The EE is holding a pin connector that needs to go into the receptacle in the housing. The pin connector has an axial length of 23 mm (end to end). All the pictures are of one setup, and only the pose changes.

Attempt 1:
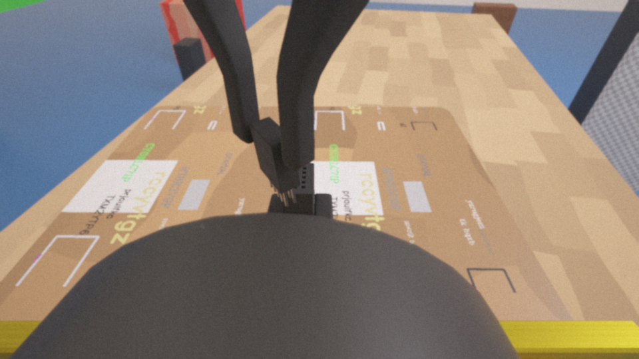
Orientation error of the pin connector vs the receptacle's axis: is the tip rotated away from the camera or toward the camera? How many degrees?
away, 3°

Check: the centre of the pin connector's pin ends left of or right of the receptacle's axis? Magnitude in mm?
left, 5.5 mm

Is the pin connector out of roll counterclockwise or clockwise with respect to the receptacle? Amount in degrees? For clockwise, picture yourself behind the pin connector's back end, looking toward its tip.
counterclockwise, 32°

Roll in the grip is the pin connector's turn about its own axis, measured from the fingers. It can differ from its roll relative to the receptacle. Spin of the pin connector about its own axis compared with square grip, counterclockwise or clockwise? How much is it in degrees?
clockwise, 15°

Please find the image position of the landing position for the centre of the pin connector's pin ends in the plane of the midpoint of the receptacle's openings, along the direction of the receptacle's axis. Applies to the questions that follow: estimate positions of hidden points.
(283, 195)

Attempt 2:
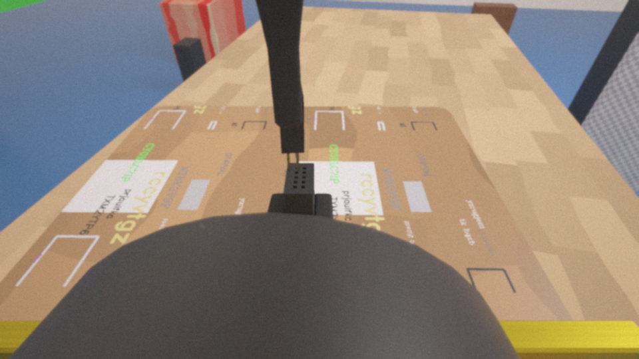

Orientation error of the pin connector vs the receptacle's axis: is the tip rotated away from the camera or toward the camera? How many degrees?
0°

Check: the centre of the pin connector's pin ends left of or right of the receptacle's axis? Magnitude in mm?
left, 1.9 mm

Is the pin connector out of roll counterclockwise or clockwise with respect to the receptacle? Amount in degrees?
counterclockwise, 7°

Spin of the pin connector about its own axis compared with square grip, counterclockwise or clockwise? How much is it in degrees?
0°

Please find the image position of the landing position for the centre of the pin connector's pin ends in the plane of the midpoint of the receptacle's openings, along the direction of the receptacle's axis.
(294, 187)

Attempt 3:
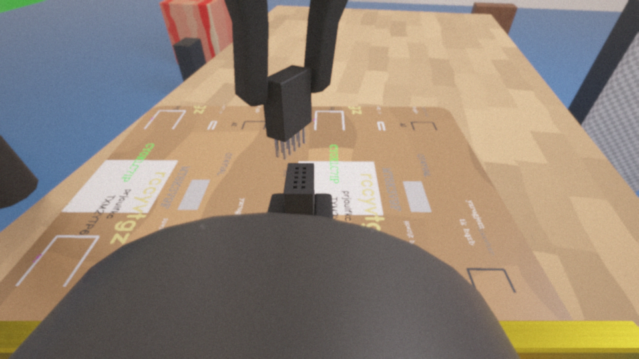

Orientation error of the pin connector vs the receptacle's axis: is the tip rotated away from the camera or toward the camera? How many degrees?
0°

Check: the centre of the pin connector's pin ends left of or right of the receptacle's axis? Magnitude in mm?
left, 2.1 mm

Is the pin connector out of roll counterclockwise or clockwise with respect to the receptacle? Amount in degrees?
clockwise, 29°

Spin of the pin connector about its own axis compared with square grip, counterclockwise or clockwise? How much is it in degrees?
counterclockwise, 19°

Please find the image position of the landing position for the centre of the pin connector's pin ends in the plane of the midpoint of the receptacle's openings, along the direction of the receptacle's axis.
(293, 182)

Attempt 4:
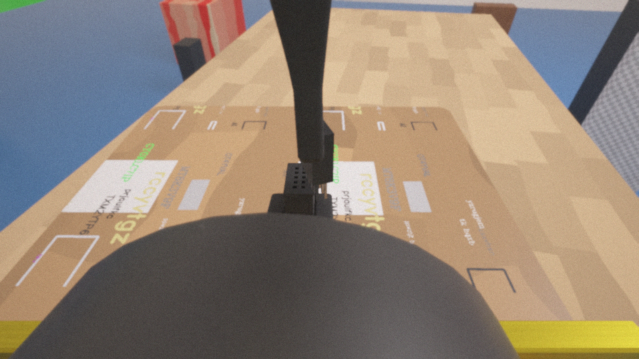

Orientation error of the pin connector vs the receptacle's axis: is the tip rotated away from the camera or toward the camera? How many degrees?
0°

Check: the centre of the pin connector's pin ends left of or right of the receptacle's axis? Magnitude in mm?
right, 5.0 mm

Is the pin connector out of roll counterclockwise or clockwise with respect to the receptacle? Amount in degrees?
counterclockwise, 19°

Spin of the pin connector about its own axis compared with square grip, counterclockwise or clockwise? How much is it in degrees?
counterclockwise, 18°

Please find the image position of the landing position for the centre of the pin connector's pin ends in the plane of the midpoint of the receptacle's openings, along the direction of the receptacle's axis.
(316, 189)

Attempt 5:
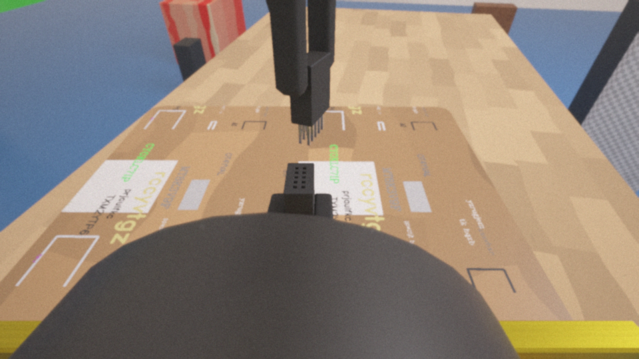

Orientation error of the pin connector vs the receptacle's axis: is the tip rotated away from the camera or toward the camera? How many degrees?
toward, 1°

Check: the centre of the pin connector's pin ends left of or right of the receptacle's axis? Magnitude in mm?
right, 4.1 mm

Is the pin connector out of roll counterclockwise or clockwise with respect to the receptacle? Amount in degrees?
clockwise, 21°

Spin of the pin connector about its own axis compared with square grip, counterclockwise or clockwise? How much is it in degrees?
clockwise, 1°

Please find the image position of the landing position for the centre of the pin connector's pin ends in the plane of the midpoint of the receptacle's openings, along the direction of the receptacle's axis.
(312, 177)

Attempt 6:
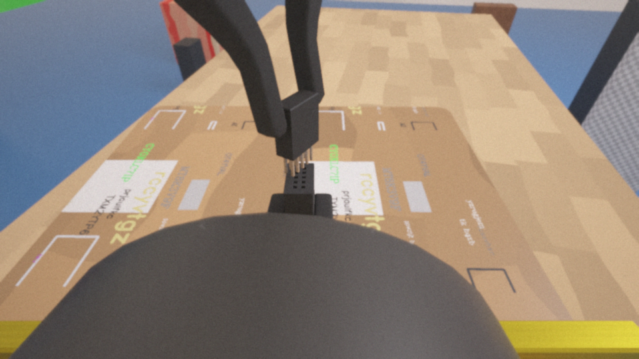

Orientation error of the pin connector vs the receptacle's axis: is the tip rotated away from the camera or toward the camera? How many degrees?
0°

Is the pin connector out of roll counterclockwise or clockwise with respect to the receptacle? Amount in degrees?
clockwise, 32°

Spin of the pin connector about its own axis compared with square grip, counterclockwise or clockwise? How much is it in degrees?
clockwise, 2°

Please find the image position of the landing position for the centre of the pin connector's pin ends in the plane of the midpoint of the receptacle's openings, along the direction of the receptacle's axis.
(299, 177)

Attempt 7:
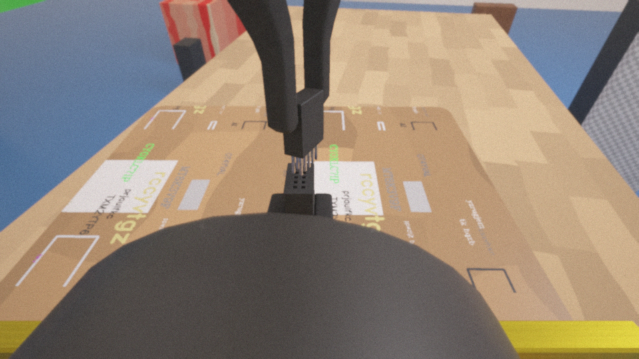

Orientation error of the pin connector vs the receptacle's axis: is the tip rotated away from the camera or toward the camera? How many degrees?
toward, 4°

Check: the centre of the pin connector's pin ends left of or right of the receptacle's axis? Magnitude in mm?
right, 1.9 mm

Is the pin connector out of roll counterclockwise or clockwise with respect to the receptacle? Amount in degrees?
clockwise, 25°

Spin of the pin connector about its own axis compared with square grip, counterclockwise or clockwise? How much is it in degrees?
0°

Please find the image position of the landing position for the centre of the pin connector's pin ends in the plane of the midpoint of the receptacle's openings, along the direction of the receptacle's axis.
(305, 179)

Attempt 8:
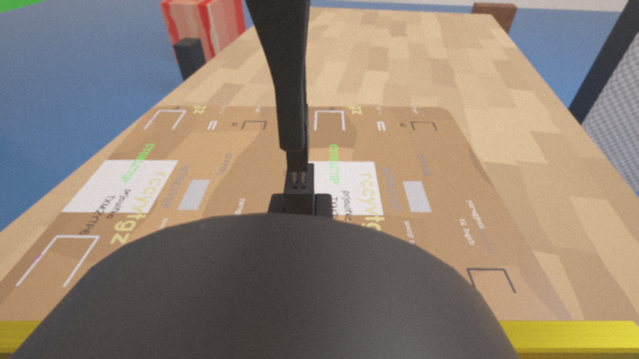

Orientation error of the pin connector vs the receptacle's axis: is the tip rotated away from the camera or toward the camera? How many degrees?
0°

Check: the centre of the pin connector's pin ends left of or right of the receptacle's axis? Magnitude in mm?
0.0 mm

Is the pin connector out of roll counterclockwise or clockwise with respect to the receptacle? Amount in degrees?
0°

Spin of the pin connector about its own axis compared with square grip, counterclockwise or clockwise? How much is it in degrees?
0°

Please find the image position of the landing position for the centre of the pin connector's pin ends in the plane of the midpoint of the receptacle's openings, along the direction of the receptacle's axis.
(299, 177)
